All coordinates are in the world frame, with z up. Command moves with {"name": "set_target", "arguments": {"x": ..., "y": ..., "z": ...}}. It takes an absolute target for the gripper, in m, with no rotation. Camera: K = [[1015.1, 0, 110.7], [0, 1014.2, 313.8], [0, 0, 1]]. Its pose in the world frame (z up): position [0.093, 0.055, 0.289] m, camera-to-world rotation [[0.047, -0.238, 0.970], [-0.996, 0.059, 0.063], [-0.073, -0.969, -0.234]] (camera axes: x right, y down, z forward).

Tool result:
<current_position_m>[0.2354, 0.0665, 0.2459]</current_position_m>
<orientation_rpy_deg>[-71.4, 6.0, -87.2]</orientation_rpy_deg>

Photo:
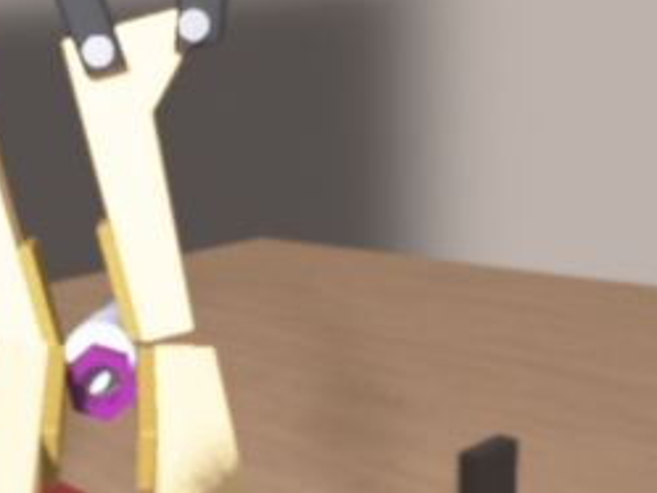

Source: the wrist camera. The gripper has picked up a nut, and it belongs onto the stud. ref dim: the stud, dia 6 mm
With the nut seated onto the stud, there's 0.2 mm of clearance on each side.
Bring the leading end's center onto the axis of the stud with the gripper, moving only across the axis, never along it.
{"name": "set_target", "arguments": {"x": 0.2354, "y": 0.0682, "z": 0.2461}}
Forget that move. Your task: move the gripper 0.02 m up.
{"name": "set_target", "arguments": {"x": 0.2354, "y": 0.0665, "z": 0.2659}}
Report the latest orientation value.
[-71.4, 6.0, -87.2]
